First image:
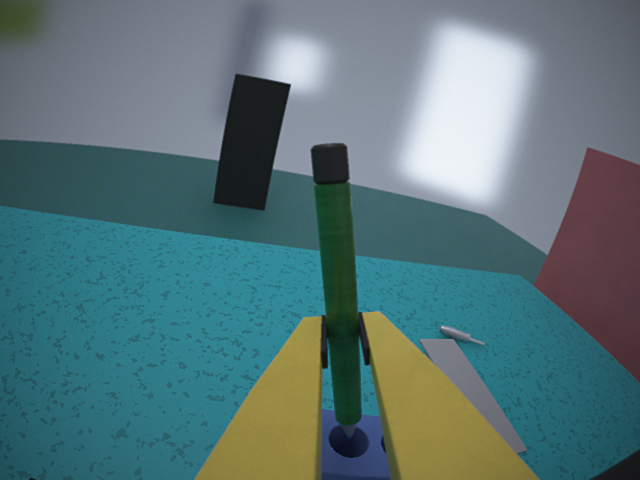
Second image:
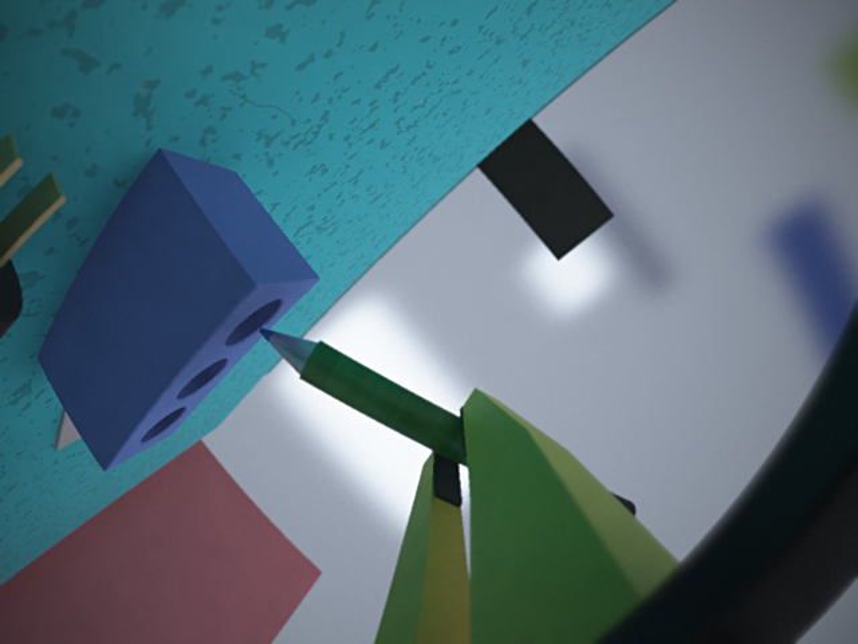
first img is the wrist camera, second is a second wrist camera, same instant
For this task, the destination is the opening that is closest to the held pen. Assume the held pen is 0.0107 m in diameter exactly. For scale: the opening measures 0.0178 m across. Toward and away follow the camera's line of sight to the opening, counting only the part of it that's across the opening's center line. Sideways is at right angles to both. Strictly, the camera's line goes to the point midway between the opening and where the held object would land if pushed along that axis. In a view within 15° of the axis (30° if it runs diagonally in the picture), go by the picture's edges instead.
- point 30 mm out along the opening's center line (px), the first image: [373, 399]
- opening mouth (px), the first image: [349, 440]

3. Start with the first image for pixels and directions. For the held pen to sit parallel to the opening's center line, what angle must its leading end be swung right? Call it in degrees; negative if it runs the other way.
-21

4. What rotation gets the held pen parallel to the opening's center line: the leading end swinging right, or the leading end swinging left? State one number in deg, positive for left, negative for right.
21
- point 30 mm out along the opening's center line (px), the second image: [332, 420]
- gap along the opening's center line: 0.2 cm
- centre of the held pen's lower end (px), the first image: [349, 438]
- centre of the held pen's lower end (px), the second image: [260, 329]
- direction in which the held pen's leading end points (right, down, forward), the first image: [0.09, 0.97, 0.23]
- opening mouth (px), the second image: [254, 324]
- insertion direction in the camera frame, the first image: [-0.23, 0.90, 0.38]
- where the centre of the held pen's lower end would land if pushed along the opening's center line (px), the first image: [348, 440]
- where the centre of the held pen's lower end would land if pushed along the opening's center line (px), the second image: [254, 323]
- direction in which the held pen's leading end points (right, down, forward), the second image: [-0.86, -0.49, -0.10]
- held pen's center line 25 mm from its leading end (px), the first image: [347, 396]

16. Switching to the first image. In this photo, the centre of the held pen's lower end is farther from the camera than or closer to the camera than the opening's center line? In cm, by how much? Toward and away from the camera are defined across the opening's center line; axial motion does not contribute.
0.1 cm closer
